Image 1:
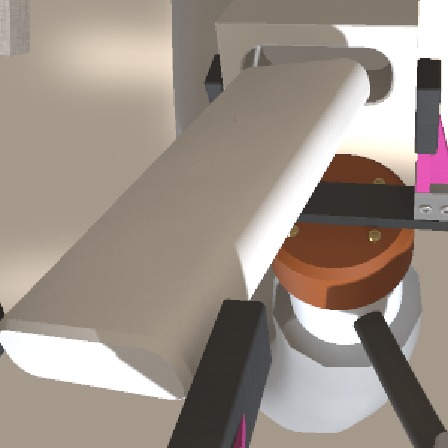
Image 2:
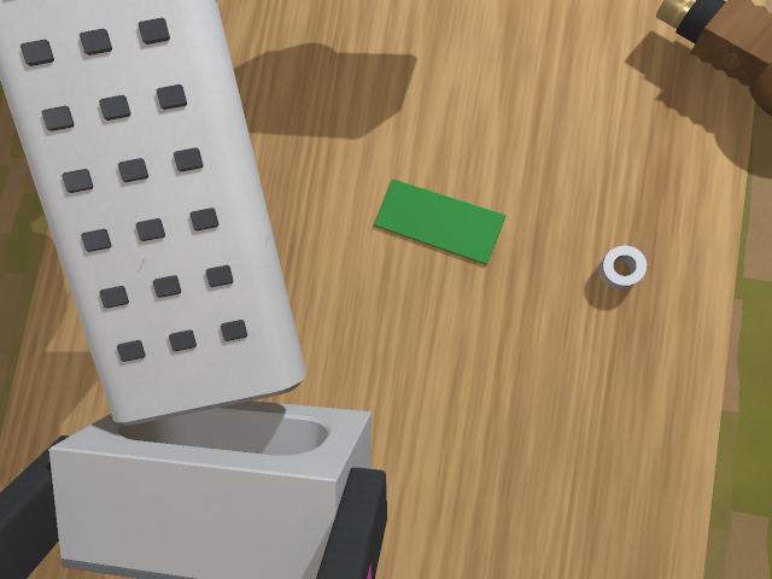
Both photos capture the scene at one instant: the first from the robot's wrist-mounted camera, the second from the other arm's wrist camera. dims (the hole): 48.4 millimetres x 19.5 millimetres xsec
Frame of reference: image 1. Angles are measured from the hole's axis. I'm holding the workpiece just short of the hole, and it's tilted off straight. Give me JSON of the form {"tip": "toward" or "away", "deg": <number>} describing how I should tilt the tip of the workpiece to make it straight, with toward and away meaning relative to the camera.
{"tip": "away", "deg": 7}
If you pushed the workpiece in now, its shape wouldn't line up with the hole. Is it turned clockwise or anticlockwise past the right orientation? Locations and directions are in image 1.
It's turned anticlockwise past it.
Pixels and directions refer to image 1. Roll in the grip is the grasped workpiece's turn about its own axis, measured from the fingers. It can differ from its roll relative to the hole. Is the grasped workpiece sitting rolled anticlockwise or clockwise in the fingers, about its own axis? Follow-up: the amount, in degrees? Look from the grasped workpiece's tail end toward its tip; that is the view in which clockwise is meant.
anticlockwise, 13 deg
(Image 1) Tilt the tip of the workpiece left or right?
Left
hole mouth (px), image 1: [316, 75]
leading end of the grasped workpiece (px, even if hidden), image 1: [303, 83]
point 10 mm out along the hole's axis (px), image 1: [311, 89]
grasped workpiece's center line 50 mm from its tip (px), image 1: [229, 178]
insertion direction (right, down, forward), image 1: [0.14, -0.47, 0.87]
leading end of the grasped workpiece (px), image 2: [214, 399]
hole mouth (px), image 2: [226, 427]
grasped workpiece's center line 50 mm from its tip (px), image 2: [153, 186]
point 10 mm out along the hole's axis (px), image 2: [224, 387]
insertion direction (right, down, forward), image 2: [-0.03, 0.98, 0.19]
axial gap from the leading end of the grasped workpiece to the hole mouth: 6.7 mm
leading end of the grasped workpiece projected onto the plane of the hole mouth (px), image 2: [215, 425]
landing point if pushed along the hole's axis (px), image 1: [307, 74]
